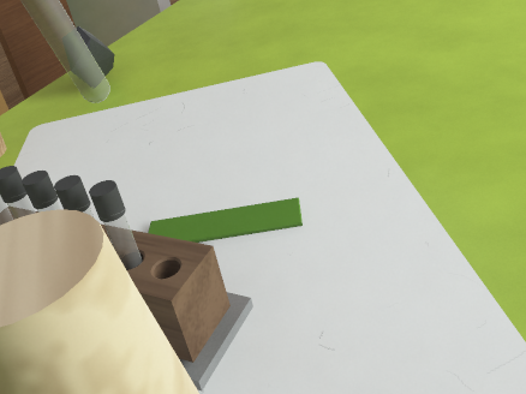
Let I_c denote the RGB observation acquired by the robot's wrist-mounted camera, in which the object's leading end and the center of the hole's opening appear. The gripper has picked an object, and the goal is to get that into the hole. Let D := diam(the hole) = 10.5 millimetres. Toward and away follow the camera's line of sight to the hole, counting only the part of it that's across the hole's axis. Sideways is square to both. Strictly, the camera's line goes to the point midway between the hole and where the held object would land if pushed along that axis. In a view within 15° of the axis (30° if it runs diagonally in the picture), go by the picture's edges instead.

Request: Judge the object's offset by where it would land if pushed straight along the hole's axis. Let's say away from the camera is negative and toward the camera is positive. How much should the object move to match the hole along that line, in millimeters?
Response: -14.1 mm
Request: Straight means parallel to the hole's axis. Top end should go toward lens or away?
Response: away
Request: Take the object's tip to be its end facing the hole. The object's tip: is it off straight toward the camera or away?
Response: Away, by 3°.
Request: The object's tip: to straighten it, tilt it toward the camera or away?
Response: Toward, by 3°.
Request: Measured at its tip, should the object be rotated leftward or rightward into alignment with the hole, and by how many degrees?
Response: Leftward, 11°
